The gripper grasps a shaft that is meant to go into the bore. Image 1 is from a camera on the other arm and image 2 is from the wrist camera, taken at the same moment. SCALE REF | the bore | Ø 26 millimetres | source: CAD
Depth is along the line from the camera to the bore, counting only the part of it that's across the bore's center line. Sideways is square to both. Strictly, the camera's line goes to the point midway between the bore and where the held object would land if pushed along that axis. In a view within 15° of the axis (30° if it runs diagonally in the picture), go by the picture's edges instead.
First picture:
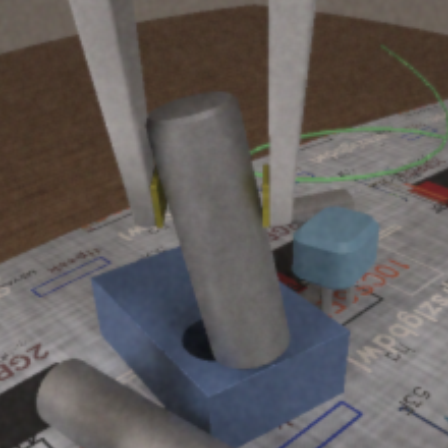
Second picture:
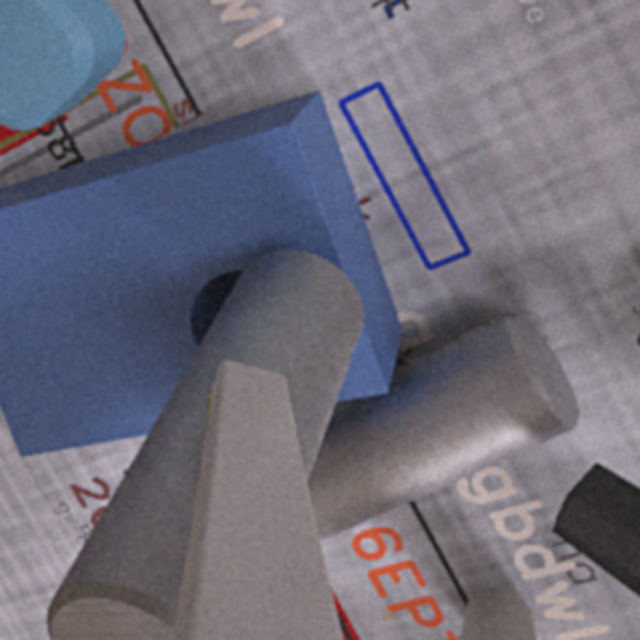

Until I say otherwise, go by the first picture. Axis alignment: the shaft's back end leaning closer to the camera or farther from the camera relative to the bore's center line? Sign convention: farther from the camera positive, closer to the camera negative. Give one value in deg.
1

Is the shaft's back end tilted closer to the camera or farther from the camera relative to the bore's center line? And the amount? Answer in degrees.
1° farther

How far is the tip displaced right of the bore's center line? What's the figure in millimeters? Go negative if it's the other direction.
11

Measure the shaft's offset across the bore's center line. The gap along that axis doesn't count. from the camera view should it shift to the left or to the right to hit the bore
to the left

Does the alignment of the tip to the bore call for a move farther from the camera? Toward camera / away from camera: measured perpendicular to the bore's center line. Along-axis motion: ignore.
yes

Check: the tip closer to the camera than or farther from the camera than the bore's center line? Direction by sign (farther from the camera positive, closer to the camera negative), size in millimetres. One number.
-9

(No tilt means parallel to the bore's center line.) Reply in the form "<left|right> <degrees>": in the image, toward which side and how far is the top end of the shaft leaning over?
left 11

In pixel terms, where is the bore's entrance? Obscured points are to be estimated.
(219, 337)

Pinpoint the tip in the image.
(252, 346)

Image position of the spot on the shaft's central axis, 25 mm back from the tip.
(235, 282)

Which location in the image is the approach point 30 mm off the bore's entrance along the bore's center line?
(215, 261)

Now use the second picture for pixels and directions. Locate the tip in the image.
(301, 301)

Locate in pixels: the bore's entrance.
(250, 328)

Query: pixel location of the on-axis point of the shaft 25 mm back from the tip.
(263, 382)

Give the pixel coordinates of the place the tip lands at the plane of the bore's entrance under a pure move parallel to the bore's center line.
(303, 297)

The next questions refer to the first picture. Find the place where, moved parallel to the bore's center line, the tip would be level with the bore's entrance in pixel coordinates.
(252, 352)

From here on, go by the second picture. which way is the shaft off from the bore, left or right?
right
